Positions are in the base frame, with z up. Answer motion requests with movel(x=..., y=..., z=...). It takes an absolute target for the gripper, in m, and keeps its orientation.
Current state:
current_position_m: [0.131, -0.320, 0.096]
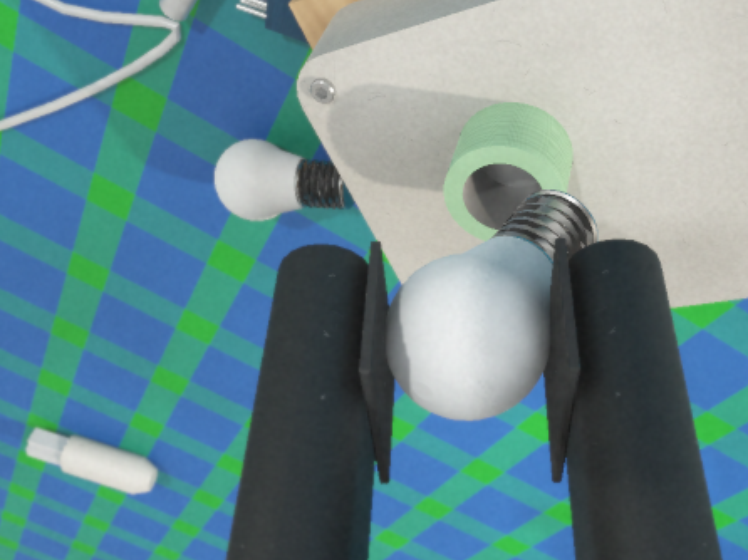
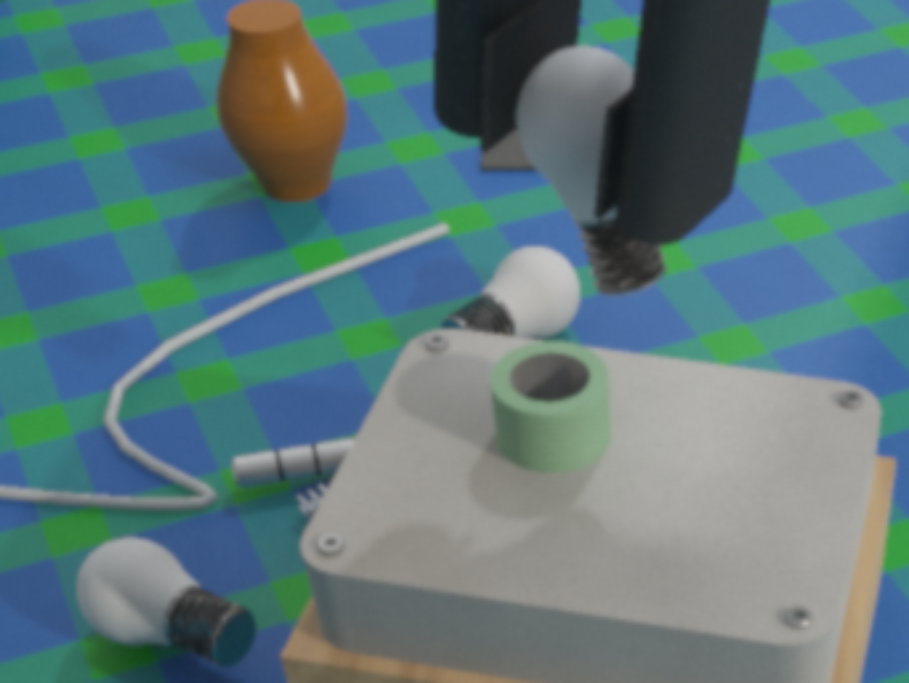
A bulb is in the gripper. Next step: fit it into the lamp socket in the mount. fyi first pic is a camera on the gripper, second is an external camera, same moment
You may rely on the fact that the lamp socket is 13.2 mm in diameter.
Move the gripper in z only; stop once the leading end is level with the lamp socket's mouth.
movel(x=0.131, y=-0.320, z=0.080)
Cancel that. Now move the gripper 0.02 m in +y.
movel(x=0.131, y=-0.300, z=0.096)
